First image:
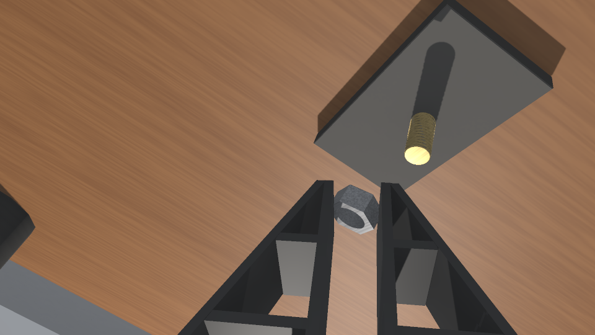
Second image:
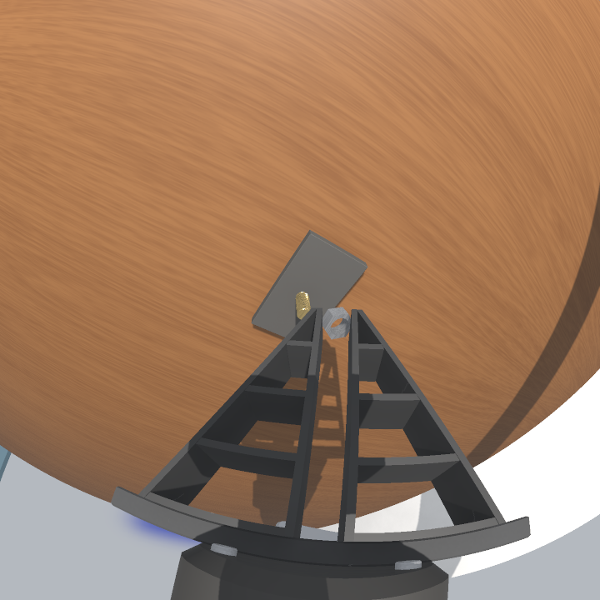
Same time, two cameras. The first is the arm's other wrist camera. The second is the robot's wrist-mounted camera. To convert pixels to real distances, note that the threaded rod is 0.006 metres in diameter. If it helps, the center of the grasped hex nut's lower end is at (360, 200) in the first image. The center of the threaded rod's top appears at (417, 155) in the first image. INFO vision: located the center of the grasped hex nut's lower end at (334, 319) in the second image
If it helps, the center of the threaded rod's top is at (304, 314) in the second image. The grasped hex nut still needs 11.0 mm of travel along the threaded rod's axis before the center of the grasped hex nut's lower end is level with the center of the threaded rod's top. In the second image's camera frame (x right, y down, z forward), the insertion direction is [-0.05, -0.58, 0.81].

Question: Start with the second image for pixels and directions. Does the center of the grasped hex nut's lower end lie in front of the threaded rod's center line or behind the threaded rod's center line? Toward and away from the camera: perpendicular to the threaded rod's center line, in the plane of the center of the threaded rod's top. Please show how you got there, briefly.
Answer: The second image: leading end at (334, 319), threaded rod at (304, 314)
The first image: leading end at (360, 200), threaded rod at (417, 155)
Let g be the gap along the axis, d the offset away from the second image's camera, and s the offset to the right in the second image
s ≈ 10.9 mm
In the second image it looks 2.7 mm out along the axis: 0.63 g + 0.78 d - 0.06 s = 2.7
In the first image it looks 11.8 mm out along the axis: 0.68 g - 0.72 d + 0.09 s = 11.8
Solving: g = 11.0 mm, d = -4.6 mm
Answer: in front
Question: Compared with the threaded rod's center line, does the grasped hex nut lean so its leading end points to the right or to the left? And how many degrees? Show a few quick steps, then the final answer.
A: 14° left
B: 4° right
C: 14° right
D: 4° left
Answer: Leading end at (334, 319)
10 mm back along its center line: (345, 334)
If it were straight, that would be at (338, 338)
The difference has a component of 7.7 px to the right
At about 3.03 px/mm, that's 7.7 / 3.03 = 2.5 mm
Its back end leans asin(2.5 / 10) = 14° that way, so its leading end points to the left
Answer: A
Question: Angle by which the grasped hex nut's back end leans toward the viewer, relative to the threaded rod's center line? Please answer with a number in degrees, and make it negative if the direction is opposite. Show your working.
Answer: Leading end at (334, 319)
10 mm back along its center line: (345, 334)
If it were straight, that would be at (338, 338)
The difference has a component of 1.8 px toward the viewer
At about 2.17 px/mm, that's 1.8 / 2.17 = 0.8 mm
Its back end leans asin(0.8 / 10) = 5° that way, so its leading end points away from the viewer
Answer: 5
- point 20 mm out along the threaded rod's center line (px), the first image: (404, 225)
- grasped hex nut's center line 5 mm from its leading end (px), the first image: (350, 218)
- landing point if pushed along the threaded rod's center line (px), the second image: (329, 301)
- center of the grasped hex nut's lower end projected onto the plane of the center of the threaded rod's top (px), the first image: (370, 166)
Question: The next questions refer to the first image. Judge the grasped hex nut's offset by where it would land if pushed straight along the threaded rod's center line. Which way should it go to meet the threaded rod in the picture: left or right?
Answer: Right
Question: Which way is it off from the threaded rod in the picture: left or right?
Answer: Left
